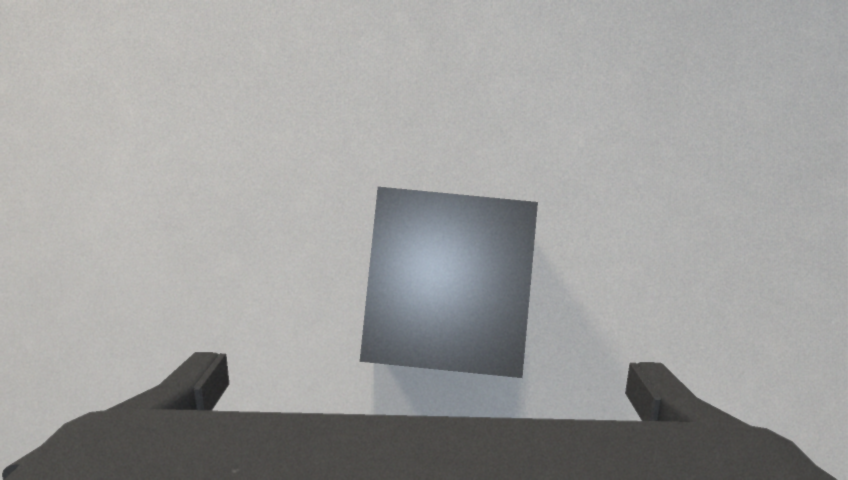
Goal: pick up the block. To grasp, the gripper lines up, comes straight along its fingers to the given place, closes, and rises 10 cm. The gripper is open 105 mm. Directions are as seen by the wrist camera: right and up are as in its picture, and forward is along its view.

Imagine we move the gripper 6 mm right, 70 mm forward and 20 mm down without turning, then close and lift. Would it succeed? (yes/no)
no
